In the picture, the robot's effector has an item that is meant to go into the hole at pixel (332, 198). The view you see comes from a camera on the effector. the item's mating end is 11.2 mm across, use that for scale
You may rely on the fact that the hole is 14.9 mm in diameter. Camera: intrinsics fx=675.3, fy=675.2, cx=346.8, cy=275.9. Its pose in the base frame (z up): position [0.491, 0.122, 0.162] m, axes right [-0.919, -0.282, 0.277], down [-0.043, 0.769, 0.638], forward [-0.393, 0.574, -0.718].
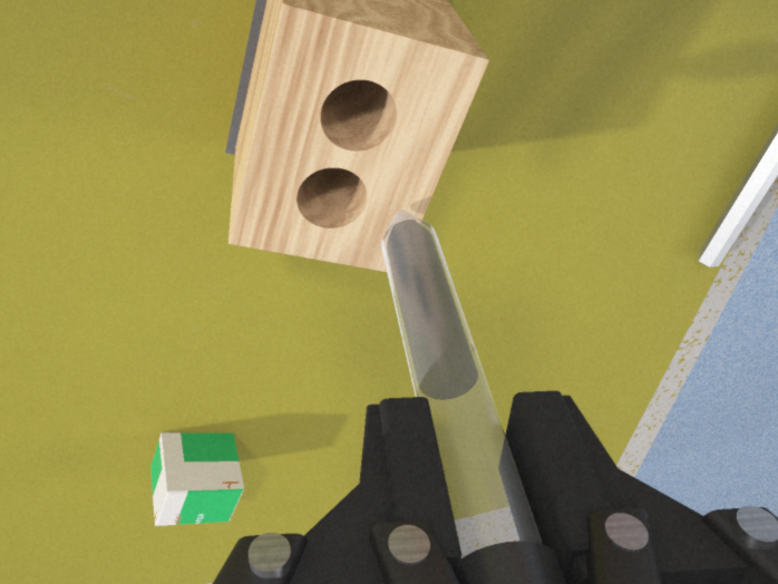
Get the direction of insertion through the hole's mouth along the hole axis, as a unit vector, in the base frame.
[-0.20, 0.00, -0.98]
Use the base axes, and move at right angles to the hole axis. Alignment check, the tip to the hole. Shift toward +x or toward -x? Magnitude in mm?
14.4 mm +x
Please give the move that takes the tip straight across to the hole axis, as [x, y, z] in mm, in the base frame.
[14.4, 1.2, -2.9]
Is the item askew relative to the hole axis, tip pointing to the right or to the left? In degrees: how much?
0°
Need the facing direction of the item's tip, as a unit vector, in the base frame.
[-0.20, 0.00, -0.98]
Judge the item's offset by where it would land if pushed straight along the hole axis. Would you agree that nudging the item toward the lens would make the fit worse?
No
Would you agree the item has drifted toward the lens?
No
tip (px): x=401, y=215
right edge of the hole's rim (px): x=366, y=191
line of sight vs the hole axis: 32°
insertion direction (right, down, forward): [-0.09, -0.62, 0.78]
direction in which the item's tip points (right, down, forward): [-0.09, -0.62, 0.78]
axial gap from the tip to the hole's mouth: 3.0 mm
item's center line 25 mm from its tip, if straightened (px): x=422, y=290
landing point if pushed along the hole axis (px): x=399, y=207
